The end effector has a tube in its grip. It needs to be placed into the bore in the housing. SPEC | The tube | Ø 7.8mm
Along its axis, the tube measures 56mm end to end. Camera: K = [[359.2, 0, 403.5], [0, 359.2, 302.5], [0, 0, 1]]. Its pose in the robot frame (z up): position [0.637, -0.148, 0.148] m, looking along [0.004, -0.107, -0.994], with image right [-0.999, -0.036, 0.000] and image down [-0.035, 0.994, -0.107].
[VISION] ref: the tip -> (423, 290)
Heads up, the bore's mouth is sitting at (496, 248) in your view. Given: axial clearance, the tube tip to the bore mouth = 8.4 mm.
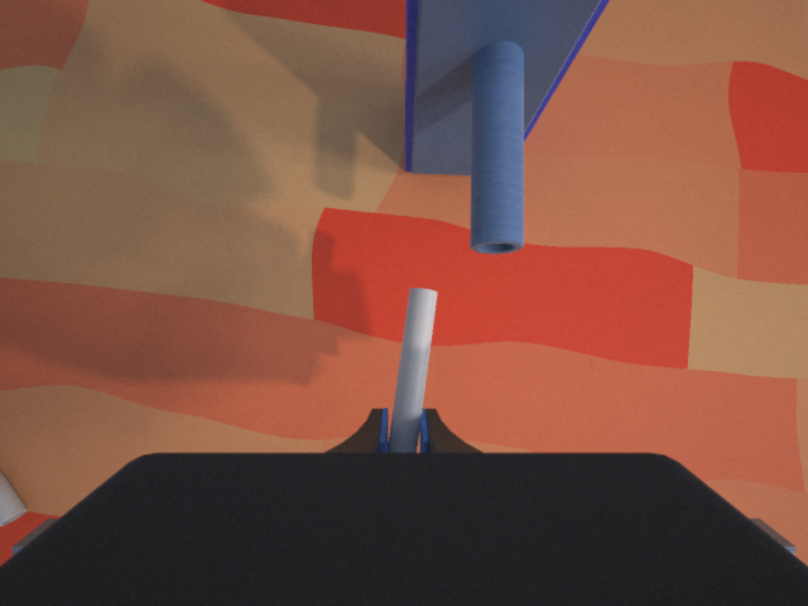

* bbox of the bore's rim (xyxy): [479, 243, 514, 252]
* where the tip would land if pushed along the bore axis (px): (424, 261)
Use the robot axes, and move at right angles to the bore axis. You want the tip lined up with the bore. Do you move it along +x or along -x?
-x
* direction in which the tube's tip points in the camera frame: [0.14, -0.98, 0.12]
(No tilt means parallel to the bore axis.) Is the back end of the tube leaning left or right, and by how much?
Left, 6°
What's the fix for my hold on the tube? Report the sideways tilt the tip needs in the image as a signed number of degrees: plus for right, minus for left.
-6°
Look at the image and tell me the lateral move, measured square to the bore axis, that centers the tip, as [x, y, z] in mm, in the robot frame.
[-16.0, 0.0, 16.1]
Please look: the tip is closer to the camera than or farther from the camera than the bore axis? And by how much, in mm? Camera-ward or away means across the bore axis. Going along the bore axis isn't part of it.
farther, 13.7 mm
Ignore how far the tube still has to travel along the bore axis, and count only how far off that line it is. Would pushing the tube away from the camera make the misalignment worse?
Yes
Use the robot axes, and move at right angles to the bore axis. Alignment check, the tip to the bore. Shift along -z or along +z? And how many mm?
+z, 16.1 mm
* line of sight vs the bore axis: 75 degrees
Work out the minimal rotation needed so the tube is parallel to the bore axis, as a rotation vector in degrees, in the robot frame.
[-1, 0, 6]
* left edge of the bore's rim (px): (479, 248)
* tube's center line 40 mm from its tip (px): (403, 439)
